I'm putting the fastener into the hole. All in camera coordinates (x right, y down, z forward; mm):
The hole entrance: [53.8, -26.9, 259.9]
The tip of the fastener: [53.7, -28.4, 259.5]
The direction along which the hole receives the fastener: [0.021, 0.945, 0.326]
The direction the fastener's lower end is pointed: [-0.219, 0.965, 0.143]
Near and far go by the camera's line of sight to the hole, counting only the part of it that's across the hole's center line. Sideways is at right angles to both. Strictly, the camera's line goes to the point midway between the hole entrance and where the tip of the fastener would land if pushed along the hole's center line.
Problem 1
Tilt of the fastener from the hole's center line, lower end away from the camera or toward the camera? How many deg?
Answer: 13° toward
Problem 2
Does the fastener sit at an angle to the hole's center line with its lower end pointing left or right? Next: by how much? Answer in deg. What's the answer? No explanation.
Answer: 11° left
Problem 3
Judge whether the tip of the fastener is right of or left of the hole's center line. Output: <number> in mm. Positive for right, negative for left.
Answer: -0.1
